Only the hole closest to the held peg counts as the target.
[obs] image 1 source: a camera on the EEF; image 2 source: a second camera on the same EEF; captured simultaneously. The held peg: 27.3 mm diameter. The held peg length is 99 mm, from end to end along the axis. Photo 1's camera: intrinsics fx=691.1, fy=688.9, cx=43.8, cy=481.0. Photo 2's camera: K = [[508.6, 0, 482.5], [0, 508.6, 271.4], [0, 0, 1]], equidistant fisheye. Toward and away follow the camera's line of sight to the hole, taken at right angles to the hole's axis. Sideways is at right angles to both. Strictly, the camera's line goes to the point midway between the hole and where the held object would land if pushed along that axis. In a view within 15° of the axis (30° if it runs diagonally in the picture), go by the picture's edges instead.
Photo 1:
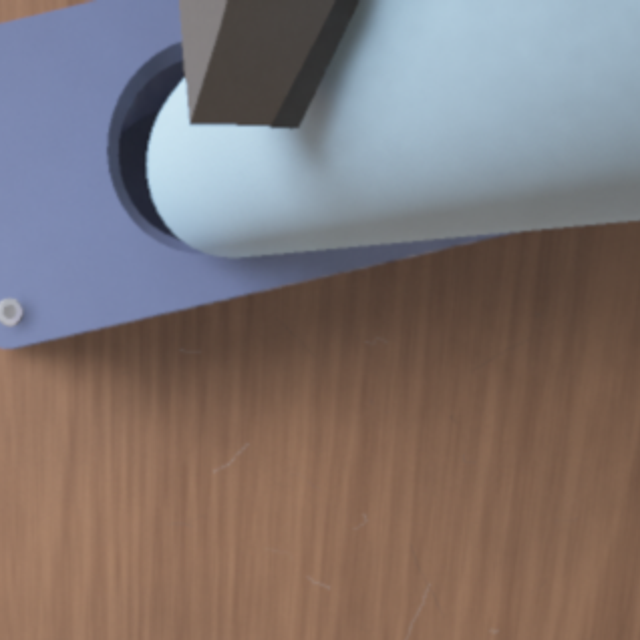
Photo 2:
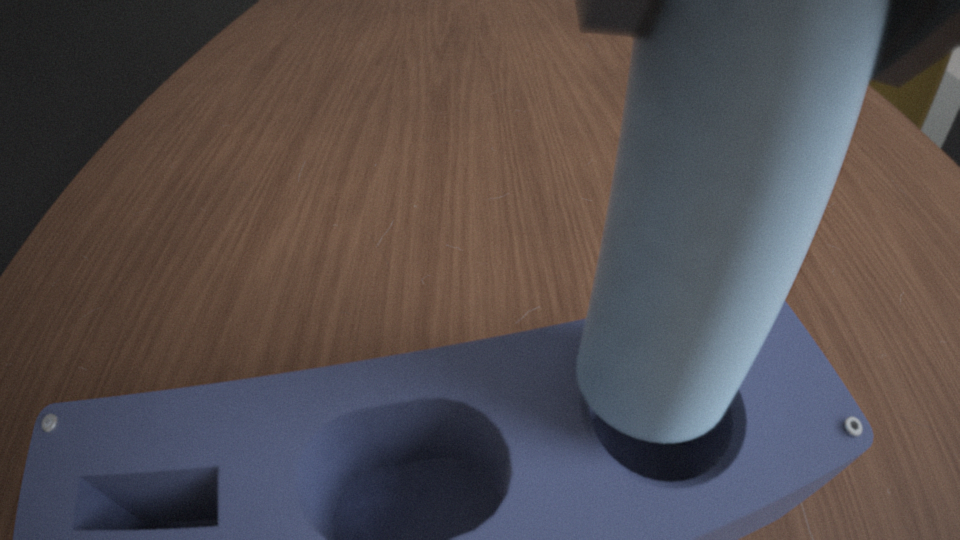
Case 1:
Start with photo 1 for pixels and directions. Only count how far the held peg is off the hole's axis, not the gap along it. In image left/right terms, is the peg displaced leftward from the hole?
No
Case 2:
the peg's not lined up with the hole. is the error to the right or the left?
to the right
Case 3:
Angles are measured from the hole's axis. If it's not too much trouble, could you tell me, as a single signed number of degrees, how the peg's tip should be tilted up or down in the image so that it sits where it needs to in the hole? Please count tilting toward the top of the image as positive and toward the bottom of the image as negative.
-6°
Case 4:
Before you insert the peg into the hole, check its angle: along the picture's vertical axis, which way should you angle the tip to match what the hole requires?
Down
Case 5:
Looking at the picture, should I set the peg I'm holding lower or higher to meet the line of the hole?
higher
